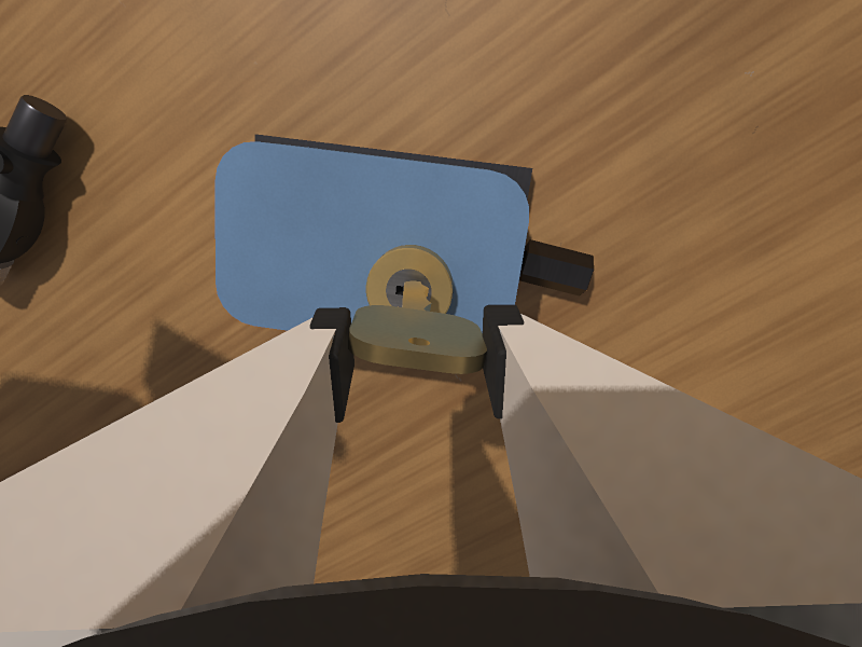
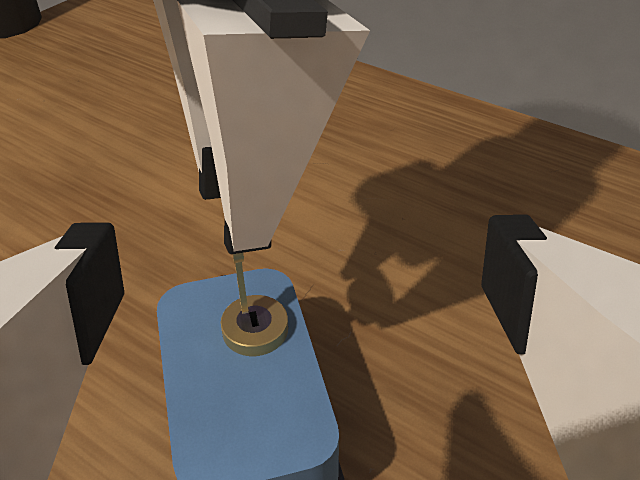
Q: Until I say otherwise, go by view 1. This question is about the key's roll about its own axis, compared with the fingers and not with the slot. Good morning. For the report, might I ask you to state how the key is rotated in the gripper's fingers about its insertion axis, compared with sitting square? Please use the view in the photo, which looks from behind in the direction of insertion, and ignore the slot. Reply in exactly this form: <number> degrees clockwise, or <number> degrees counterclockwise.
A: 9 degrees clockwise

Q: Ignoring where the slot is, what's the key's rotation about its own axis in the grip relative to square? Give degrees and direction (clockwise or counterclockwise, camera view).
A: 9° clockwise

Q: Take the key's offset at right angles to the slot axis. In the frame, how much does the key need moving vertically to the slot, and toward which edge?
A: 2.5 mm, toward the bottom edge

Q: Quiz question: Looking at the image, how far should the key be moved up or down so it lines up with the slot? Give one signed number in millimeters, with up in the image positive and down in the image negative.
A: -2.5 mm

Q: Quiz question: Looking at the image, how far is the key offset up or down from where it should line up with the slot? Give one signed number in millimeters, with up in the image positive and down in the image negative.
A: +2.5 mm

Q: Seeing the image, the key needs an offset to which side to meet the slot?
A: The left

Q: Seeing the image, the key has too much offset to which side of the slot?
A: The right

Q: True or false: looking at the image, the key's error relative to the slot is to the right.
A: True

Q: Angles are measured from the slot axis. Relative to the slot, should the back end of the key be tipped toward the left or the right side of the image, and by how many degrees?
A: Toward the left side, 6 degrees
